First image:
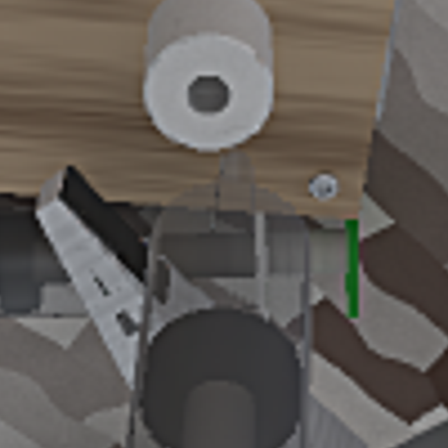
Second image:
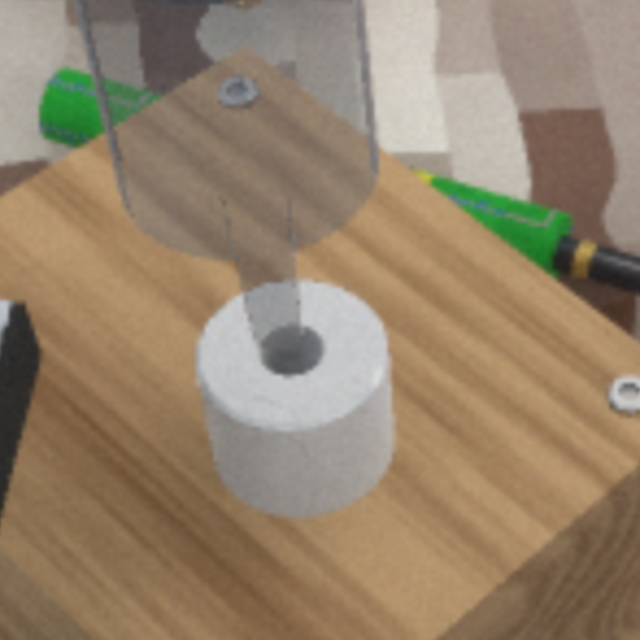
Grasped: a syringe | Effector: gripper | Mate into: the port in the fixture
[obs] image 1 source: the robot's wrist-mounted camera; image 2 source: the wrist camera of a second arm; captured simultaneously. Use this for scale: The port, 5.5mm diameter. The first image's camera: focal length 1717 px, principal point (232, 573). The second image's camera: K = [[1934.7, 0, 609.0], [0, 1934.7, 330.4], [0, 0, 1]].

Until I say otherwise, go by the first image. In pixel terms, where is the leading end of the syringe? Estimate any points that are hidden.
(236, 163)
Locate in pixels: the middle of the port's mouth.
(208, 95)
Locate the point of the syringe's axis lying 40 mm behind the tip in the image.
(222, 371)
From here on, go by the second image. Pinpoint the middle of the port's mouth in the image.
(291, 349)
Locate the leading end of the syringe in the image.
(277, 332)
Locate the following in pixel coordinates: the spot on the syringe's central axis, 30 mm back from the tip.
(228, 40)
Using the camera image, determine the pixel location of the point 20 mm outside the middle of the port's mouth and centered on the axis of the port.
(269, 186)
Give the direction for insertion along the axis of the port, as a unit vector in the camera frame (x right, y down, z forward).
[-0.04, 0.63, 0.78]
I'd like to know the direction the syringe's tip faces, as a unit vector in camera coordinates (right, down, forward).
[-0.02, 0.65, 0.76]
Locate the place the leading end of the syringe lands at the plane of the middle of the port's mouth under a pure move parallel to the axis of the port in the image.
(287, 400)
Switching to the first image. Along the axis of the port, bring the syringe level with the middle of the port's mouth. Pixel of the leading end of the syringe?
(235, 124)
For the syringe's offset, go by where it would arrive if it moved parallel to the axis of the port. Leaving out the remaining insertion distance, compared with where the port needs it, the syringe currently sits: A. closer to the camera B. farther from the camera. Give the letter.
B
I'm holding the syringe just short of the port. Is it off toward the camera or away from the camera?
It's off away from the camera.
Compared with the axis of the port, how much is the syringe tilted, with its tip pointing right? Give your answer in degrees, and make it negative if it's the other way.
+2
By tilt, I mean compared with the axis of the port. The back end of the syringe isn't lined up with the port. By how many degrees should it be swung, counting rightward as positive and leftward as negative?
+2°
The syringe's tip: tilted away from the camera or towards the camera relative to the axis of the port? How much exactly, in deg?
away, 1 degree
